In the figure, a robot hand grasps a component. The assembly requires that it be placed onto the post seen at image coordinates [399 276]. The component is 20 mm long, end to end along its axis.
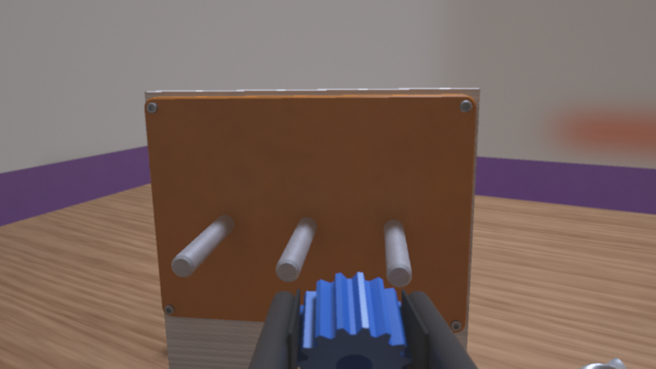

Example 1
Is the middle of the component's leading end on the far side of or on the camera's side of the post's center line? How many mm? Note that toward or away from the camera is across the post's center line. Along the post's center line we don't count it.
4.1 mm to the camera's side
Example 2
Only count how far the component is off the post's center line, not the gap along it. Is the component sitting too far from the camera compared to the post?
No
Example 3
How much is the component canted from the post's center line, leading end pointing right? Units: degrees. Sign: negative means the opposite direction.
-6
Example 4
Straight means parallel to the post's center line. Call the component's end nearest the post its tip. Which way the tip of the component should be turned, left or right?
It should be turned to the right.
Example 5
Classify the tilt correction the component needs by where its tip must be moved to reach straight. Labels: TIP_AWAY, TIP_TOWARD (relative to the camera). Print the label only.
TIP_AWAY
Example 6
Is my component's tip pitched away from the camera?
No.
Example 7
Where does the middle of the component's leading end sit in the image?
(350, 309)
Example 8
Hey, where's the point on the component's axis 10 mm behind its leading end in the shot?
(352, 336)
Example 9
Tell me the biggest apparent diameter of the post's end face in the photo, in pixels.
20
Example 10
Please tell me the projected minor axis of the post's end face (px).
18
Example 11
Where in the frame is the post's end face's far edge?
(399, 286)
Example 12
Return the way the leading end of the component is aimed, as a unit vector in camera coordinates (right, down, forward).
[0.00, -0.47, 0.88]
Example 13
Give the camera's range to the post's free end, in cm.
17.3 cm
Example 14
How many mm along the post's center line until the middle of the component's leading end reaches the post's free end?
31.1 mm
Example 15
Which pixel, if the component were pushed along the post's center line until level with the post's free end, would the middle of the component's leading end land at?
(355, 265)
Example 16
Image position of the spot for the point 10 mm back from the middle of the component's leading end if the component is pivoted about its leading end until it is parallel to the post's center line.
(348, 327)
